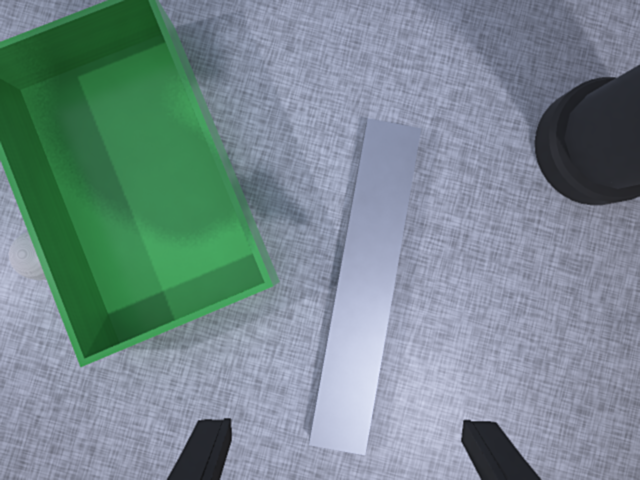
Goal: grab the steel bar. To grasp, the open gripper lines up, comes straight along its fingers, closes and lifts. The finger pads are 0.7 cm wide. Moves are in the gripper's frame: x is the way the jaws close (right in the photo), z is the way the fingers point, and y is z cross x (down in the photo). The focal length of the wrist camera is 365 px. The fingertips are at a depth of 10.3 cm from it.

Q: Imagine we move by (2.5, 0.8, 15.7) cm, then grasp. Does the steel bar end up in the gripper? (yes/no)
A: yes

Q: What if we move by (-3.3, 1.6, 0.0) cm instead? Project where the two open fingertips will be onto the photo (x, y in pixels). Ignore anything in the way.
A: (119, 475) and (343, 476)

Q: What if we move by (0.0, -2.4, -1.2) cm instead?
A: (217, 378) and (491, 380)

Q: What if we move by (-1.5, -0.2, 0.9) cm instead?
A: (188, 401) and (400, 403)
